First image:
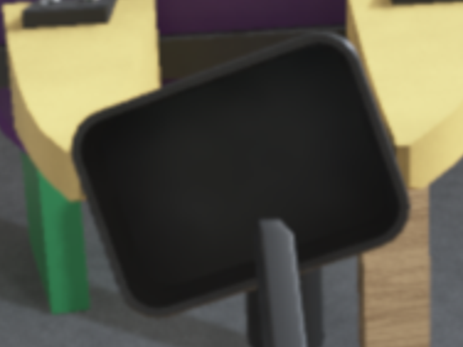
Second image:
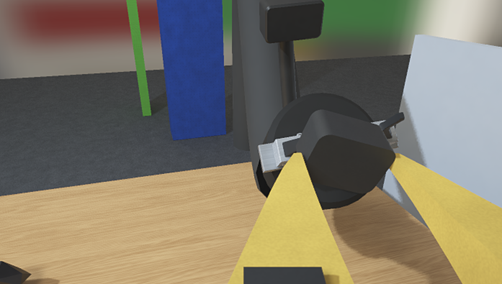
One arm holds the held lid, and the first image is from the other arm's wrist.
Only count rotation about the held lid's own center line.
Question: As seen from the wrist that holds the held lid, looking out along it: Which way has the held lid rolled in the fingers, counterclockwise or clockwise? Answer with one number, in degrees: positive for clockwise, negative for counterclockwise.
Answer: +17
